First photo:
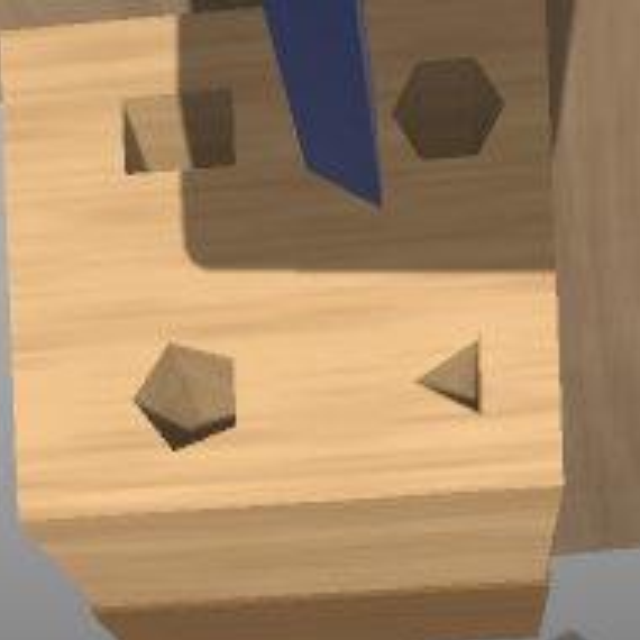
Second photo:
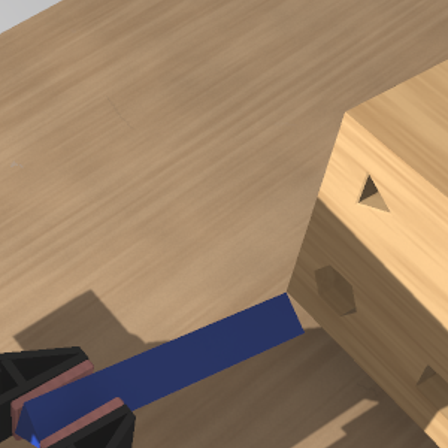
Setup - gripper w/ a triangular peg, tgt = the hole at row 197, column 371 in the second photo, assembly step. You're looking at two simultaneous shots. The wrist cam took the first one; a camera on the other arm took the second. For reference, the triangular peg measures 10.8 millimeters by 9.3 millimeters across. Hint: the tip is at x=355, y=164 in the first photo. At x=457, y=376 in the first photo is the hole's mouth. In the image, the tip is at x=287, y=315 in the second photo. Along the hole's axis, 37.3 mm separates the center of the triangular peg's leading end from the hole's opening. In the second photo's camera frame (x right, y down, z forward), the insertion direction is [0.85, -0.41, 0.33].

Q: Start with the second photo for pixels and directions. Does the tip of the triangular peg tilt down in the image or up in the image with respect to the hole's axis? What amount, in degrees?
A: down, 5 degrees
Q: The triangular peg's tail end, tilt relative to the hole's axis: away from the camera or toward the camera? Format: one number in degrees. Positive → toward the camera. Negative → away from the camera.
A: 12
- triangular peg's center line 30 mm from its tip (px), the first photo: x=334, y=43
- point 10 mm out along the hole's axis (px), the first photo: x=457, y=342
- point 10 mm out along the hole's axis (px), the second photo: x=342, y=213
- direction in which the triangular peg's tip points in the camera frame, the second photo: [0.83, -0.26, 0.49]
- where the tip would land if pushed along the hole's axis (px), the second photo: x=397, y=251
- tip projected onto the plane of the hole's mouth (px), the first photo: x=374, y=322
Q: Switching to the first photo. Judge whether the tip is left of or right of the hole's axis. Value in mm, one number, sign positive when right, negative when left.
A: -12.3
